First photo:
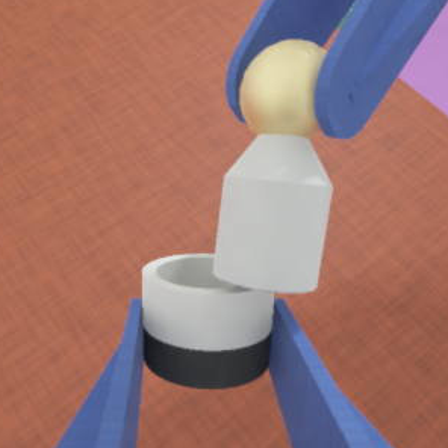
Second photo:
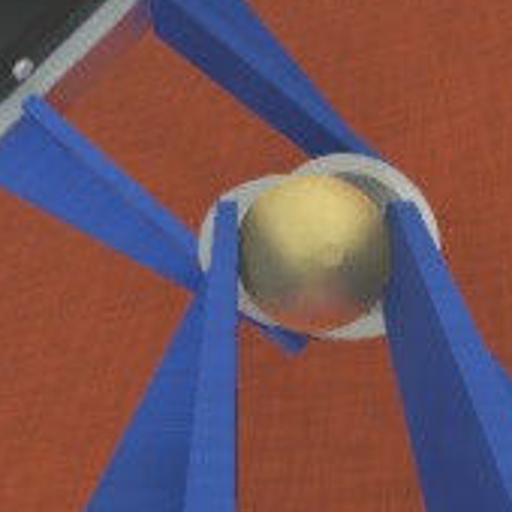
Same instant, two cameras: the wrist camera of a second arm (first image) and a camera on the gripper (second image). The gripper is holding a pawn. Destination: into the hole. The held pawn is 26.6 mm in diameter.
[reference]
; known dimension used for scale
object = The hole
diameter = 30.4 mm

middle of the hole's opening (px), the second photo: (350, 243)
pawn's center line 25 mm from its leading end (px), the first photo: (276, 183)
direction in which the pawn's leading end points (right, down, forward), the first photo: [-0.10, 0.98, 0.17]
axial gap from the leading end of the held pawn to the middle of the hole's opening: 1.8 mm
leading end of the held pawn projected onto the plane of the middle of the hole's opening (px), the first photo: (263, 286)
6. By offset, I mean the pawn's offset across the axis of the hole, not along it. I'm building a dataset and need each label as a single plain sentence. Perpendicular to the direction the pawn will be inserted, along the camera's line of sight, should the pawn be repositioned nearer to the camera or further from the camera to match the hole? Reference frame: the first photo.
It should be repositioned further from the camera.
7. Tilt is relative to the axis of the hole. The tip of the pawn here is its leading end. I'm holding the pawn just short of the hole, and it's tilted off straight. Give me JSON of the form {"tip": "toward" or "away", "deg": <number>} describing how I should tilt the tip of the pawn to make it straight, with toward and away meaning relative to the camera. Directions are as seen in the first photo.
{"tip": "away", "deg": 6}
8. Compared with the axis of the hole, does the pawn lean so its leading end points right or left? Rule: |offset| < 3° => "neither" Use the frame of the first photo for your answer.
left
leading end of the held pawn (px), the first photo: (263, 279)
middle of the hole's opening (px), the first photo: (207, 271)
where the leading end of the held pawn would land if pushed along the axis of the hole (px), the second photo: (261, 247)
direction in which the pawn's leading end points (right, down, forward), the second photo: [-0.10, 0.16, 0.98]
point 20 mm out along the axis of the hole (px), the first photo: (209, 202)
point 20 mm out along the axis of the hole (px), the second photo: (377, 230)
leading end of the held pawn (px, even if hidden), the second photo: (262, 246)
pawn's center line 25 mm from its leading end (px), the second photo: (285, 249)
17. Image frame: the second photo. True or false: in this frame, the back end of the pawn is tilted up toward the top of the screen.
False
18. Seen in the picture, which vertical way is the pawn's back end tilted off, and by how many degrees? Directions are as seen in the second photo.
Down, 8°
